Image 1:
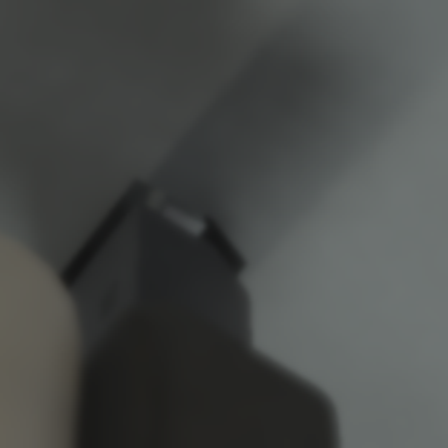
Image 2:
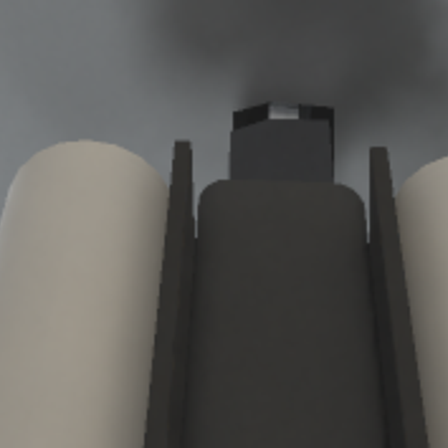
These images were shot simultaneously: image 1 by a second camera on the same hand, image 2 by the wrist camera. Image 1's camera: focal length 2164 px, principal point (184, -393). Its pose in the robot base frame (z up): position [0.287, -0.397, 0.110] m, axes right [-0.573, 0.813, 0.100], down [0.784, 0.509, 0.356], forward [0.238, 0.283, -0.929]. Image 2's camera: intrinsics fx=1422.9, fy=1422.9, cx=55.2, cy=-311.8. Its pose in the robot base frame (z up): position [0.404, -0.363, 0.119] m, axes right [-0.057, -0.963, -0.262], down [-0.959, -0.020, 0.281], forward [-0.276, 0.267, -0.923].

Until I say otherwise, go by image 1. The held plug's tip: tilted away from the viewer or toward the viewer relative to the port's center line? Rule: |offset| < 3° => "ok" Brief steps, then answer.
If it were straight, the held plug would be seen about 39° from end-on
It's seen about 34° from end-on
Its tail end leans 39 - 34 = 5° toward the viewer, so its tip points away from the viewer
=> away

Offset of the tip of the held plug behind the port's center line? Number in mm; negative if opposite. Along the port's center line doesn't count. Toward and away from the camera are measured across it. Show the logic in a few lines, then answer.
Image 1: tip at (154, 295), port at (151, 273)
Image 2: tip at (280, 163), port at (283, 150)
Let g be the gap along the axis, d the offset away from image 1's camera, and s the offset to the right in image 1
s ≈ 0.0 mm
In image 1 it looks 1.1 mm out along the axis: 0.62 g + 0.78 d = 1.1
In image 2 it looks 1.0 mm out along the axis: 0.57 g - 0.51 d + 0.64 s = 1.0
Solving: g = 1.8 mm, d = 0.0 mm
=> 0.0

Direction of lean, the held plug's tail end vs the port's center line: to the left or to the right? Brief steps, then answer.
Tip at (154, 295)
10 mm back along its center line: (151, 430)
If it were straight, that would be at (174, 443)
The difference has a component of 20.9 px to the left
At about 22.85 px/mm, that's 20.9 / 22.85 = 0.9 mm
Its tail end leans asin(0.9 / 10) = 5° that way, so its tip points to the right
=> left

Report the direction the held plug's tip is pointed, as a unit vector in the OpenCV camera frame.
[0.00, -0.29, 0.96]

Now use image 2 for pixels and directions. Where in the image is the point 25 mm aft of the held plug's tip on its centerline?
(284, 418)

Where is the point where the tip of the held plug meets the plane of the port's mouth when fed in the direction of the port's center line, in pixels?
(282, 150)

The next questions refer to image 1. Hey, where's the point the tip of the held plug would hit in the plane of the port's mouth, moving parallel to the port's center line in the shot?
(151, 273)

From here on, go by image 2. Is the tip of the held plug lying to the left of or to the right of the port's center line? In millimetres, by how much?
0.0 mm
